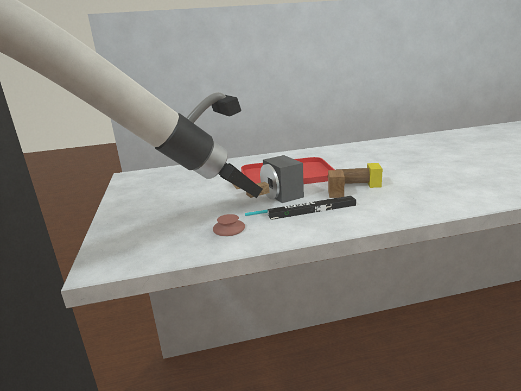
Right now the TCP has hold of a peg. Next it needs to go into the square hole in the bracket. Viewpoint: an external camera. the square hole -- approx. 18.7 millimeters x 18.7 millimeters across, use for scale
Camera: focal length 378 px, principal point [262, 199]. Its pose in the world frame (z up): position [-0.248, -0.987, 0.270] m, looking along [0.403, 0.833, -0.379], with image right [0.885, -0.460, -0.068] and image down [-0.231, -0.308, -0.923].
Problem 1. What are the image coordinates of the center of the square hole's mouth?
[270, 183]

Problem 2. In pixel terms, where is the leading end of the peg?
[267, 187]

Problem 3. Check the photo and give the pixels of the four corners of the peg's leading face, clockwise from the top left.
[264, 181], [269, 184], [269, 193], [265, 190]

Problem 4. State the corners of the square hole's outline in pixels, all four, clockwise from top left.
[267, 177], [272, 179], [273, 189], [268, 186]

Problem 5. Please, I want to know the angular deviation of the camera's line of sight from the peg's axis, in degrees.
65

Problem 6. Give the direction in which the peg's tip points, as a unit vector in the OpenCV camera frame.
[0.89, -0.23, 0.40]

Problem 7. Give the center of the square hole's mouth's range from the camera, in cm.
69.2 cm

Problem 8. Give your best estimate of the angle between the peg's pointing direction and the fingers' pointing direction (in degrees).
43

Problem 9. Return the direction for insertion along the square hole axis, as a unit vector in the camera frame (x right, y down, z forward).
[0.89, -0.23, 0.40]

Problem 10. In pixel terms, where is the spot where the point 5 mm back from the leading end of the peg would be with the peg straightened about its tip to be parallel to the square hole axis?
[264, 187]

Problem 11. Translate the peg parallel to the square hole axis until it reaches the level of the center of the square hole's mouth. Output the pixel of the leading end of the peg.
[270, 186]

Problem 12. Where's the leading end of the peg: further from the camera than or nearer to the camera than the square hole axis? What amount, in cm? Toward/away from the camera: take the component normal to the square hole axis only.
Unclear from this view: probably between 1.20 cm nearer and 0.60 cm further. I'd look again from closer, or from another side.

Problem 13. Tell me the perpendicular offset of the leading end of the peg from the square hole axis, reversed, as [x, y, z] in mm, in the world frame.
[0.0, 1.1, 5.7]

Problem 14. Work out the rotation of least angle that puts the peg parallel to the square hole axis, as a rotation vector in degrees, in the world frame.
[0, 0, 0]

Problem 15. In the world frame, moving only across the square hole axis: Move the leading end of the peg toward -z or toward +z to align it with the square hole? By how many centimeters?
0.57 cm +z

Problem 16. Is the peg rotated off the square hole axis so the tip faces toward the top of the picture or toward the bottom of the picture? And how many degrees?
Hard to tell from this view: somewhere between 16° up and 12° down. A closer look or another angle would help.

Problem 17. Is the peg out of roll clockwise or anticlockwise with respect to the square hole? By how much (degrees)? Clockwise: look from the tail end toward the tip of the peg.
Unclear from this view: probably between 26° clockwise and 24° anticlockwise. A closer look or another angle would help.

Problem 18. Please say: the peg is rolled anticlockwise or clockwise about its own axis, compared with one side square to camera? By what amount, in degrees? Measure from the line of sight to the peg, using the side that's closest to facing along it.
Can't tell exactly from this view: somewhere between 64° clockwise and 14° clockwise. I'd look again from closer, or from another side.

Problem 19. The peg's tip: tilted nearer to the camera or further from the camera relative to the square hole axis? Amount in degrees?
Hard to tell from this view: probably between 8° nearer and 20° further. A closer look or another angle would help.
